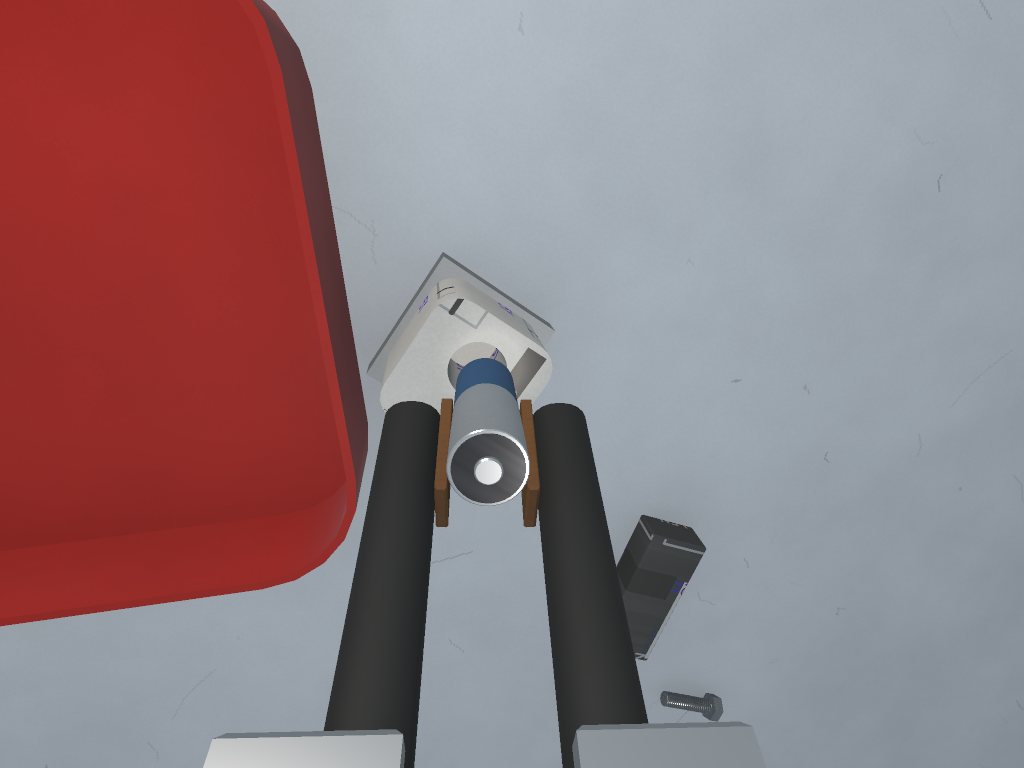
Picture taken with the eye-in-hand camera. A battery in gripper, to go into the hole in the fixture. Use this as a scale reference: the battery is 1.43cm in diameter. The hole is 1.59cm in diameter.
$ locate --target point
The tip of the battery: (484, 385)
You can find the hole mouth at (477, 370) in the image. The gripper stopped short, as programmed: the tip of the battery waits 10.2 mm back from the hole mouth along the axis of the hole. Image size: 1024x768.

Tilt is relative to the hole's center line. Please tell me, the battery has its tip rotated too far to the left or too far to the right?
Too far to the right.
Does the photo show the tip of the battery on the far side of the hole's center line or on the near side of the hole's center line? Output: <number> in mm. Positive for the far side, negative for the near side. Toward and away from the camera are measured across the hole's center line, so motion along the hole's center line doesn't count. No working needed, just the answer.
0.6
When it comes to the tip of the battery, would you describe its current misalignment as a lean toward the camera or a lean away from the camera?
Away
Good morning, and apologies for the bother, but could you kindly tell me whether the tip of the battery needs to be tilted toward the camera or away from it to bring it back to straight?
Toward
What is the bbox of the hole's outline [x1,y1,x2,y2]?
[447, 341, 507, 398]
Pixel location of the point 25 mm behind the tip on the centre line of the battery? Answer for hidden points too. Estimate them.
(486, 419)
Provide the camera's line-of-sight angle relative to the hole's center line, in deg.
19.9 degrees
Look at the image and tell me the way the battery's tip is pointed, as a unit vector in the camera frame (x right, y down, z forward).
[-0.06, -0.27, 0.96]
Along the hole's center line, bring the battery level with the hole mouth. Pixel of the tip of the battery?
(481, 371)
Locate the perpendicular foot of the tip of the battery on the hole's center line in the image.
(480, 384)
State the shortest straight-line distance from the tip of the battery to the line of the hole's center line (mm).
1.1 mm
